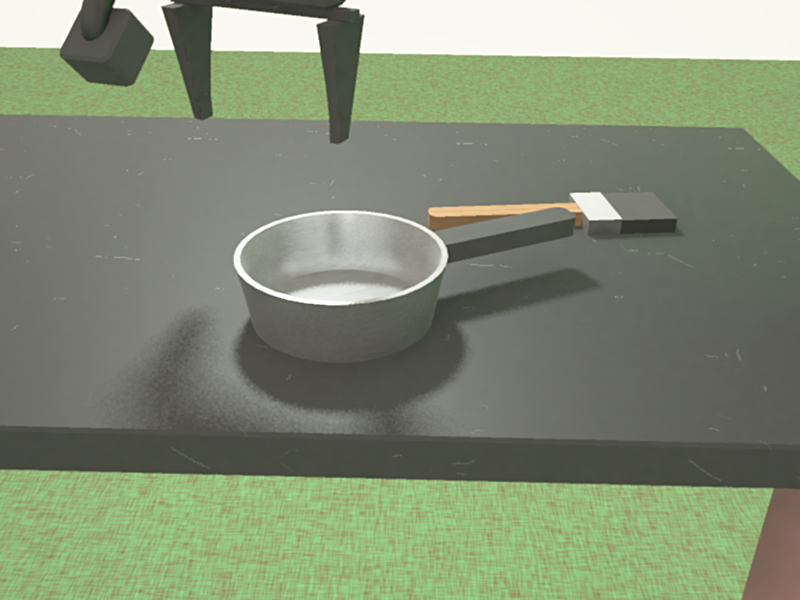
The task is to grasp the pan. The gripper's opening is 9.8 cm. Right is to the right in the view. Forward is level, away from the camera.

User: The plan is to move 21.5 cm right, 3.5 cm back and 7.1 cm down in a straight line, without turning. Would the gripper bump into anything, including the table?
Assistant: Yes
